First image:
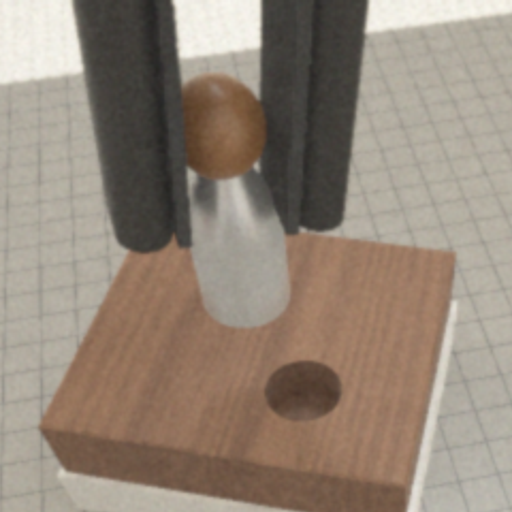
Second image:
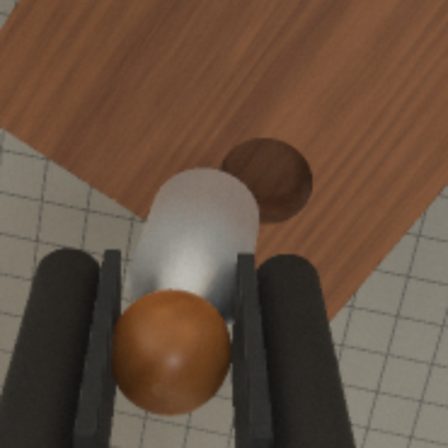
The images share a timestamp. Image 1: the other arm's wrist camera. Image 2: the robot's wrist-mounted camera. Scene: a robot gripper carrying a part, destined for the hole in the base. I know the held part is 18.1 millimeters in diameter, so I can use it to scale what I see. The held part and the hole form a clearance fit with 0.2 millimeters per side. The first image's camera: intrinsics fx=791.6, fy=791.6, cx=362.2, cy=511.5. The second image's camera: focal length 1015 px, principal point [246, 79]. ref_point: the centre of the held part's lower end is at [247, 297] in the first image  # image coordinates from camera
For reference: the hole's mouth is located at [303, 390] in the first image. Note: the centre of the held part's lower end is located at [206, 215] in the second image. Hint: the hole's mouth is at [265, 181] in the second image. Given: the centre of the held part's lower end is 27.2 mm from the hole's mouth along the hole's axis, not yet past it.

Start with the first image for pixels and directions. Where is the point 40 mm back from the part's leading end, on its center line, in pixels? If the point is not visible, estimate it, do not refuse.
[215, 118]
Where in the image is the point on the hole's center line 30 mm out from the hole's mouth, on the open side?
[290, 295]
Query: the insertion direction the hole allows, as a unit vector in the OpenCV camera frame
[0.02, 0.51, 0.86]
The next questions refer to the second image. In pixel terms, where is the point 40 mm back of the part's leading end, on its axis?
[168, 359]
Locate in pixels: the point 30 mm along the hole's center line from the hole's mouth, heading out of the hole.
[250, 258]
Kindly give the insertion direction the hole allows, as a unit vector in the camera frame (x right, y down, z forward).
[0.10, -0.33, 0.94]
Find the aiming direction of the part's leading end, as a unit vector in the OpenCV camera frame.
[0.09, -0.34, 0.94]
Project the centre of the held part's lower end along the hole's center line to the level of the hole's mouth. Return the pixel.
[225, 151]
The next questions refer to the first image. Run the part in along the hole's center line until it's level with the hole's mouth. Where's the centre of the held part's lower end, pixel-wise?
[263, 382]
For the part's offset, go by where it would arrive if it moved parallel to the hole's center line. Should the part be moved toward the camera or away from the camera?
toward the camera
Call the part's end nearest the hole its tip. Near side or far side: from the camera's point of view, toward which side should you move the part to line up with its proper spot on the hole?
Near side
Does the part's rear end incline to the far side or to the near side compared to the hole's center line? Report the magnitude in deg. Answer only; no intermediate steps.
Near side, 1°
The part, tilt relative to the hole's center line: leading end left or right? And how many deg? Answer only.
Left, 1°
